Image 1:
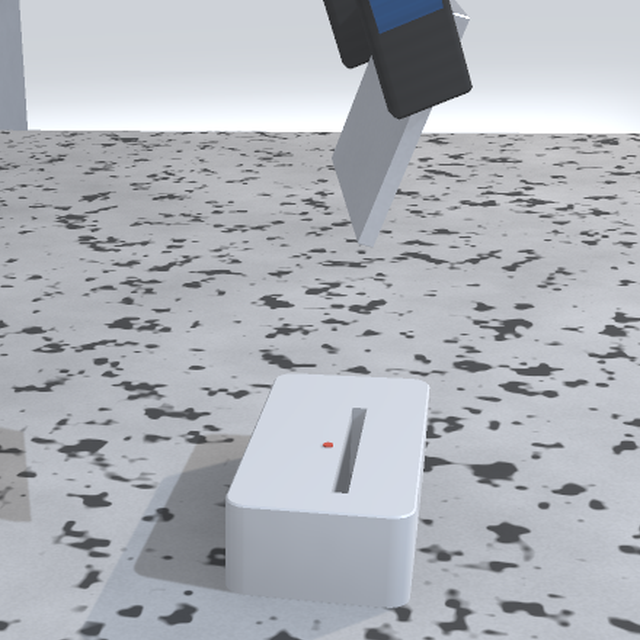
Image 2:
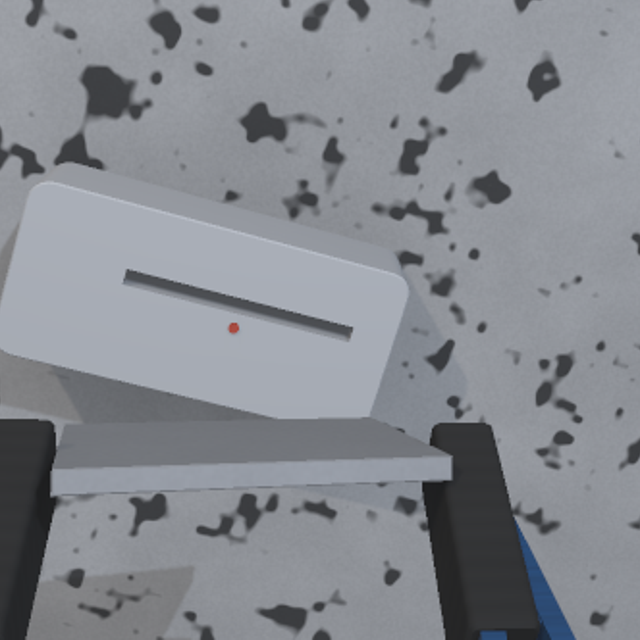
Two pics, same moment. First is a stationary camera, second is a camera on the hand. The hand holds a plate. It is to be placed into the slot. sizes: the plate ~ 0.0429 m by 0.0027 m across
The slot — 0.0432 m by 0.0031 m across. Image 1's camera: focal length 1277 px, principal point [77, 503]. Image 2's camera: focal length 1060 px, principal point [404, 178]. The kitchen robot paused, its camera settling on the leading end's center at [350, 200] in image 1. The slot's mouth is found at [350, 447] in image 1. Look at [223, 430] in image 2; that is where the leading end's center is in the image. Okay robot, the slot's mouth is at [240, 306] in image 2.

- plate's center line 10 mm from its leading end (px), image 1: [371, 147]
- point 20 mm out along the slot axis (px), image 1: [354, 350]
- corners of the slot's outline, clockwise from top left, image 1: [352, 407], [367, 408], [348, 493], [331, 492]
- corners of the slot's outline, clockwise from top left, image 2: [126, 268], [353, 327], [349, 342], [122, 284]
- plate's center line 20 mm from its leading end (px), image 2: [240, 450]
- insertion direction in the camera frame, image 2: [-0.11, -0.21, 0.97]
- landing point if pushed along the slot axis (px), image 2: [237, 316]
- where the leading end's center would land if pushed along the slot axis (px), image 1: [340, 446]
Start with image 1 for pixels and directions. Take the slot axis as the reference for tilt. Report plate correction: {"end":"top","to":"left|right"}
{"end":"top","to":"left"}
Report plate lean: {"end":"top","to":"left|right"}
{"end":"top","to":"right"}
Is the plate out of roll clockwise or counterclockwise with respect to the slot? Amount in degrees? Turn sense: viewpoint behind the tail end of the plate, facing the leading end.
13.3° counterclockwise
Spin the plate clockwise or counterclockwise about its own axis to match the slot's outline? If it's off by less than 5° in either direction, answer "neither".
clockwise
